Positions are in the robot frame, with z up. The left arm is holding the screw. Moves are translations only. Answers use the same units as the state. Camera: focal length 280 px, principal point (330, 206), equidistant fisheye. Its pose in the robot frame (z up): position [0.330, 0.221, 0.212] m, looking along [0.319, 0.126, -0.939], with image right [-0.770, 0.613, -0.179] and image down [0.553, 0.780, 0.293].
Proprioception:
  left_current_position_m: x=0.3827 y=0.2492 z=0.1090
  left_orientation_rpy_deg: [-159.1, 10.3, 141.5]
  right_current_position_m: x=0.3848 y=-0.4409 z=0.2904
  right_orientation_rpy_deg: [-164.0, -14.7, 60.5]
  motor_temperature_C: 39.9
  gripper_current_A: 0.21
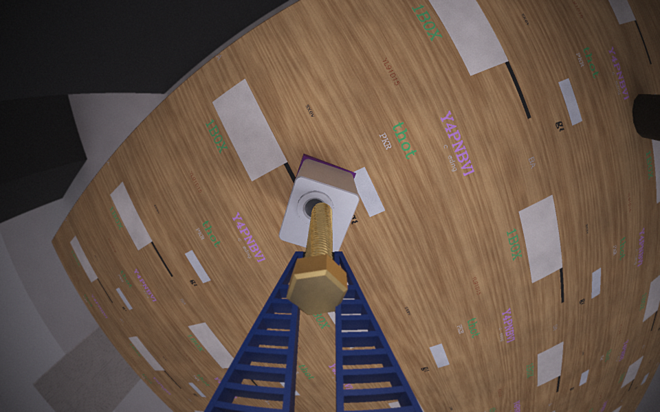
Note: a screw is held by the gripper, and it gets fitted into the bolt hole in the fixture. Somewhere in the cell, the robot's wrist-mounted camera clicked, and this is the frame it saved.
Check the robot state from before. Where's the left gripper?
x=0.3827 y=0.2492 z=0.1090
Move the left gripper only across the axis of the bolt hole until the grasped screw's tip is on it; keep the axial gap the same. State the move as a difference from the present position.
x=0.0033 y=-0.0025 z=0.0008
